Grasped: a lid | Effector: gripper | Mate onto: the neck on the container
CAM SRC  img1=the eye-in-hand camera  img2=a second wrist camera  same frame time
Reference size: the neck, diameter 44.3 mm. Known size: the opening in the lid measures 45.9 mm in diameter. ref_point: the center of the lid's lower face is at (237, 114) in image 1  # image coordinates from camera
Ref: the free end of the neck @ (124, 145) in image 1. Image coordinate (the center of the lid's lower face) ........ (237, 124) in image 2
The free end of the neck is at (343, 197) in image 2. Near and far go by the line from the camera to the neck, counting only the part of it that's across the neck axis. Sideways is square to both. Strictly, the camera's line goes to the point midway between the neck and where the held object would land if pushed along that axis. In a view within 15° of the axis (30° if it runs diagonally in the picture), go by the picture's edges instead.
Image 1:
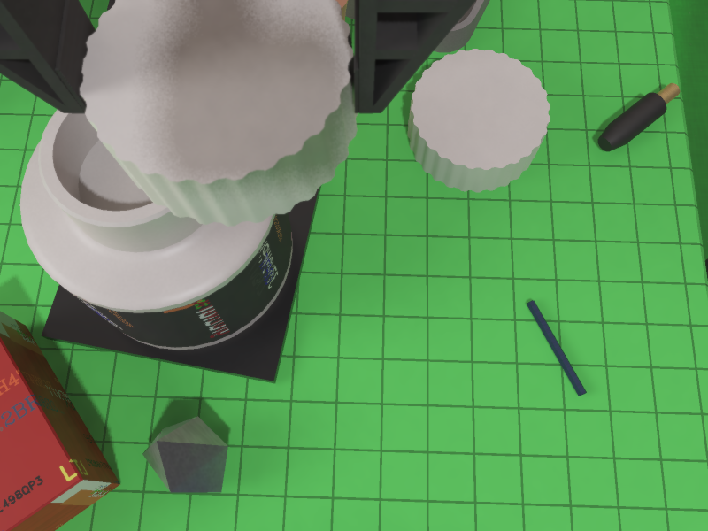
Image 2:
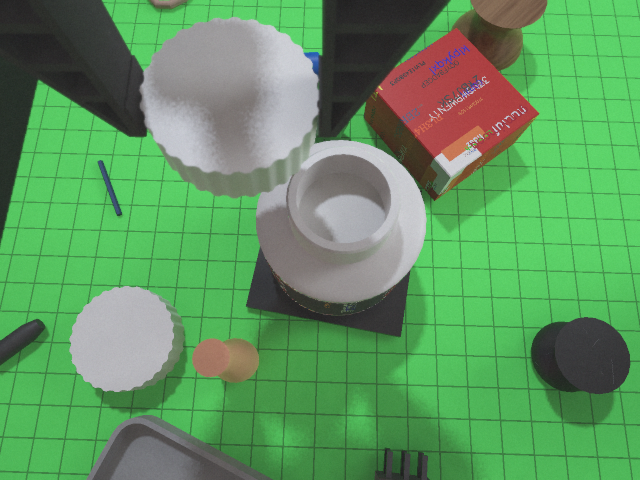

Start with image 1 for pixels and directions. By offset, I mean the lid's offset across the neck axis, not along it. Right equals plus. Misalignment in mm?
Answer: 26.2 mm
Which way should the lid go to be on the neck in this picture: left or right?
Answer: left
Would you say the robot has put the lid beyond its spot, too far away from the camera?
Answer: No
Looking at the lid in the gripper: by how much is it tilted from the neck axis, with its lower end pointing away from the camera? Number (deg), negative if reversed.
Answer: -2
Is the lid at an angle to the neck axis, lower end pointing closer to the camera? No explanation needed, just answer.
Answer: Yes
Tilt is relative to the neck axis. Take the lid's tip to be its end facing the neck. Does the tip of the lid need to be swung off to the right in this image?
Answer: No.
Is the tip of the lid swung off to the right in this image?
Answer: Yes.
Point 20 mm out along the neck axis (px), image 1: (96, 102)
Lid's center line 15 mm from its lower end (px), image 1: (219, 69)
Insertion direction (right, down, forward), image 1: [0.00, 0.32, 0.95]
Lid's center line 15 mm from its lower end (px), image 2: (232, 98)
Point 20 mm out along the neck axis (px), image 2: (346, 176)
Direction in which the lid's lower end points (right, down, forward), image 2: [-0.07, 0.26, 0.96]
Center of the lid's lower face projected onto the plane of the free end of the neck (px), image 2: (253, 169)
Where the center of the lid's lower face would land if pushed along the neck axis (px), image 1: (259, 186)
